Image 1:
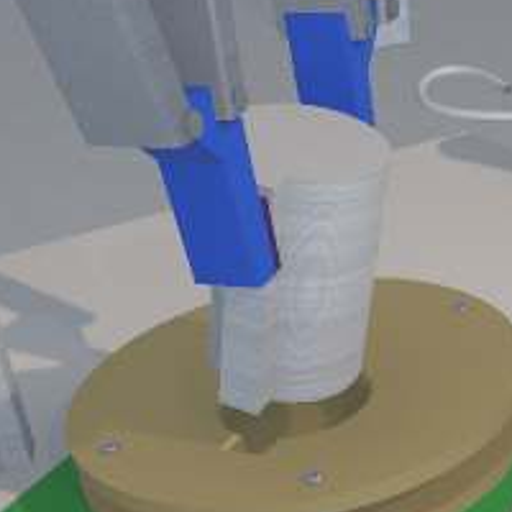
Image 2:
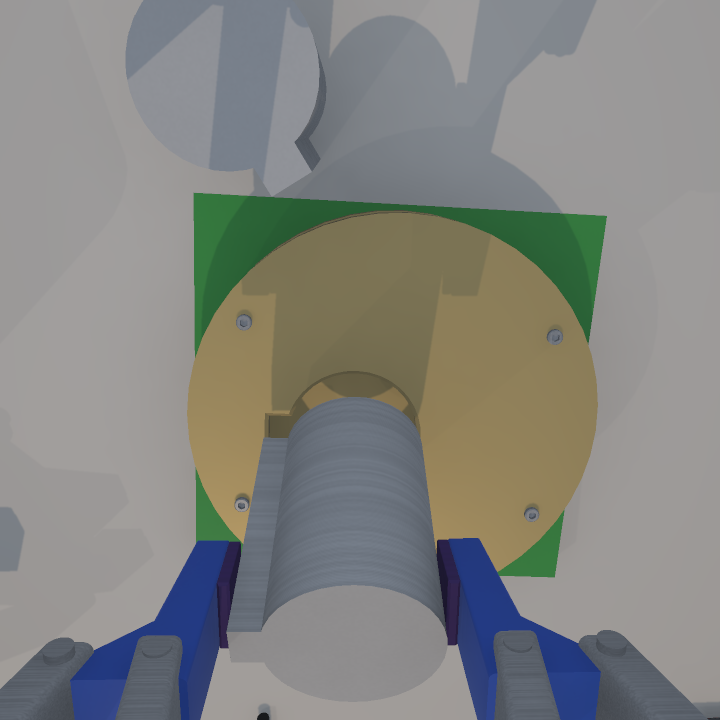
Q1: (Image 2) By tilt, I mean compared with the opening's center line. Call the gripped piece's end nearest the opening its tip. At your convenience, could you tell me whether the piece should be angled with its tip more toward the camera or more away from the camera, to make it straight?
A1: Away

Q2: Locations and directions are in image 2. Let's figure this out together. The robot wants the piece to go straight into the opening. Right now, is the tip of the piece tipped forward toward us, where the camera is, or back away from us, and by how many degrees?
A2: Forward toward us, 17 degrees.

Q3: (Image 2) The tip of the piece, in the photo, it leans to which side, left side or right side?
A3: right

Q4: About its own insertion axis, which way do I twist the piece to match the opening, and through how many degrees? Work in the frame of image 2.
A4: Clockwise, through 3 degrees.

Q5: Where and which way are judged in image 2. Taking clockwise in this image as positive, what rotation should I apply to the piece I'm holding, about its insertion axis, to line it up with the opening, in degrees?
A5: +3°

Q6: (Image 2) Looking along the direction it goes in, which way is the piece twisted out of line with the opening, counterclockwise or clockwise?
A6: It's twisted 3° counterclockwise out of line.
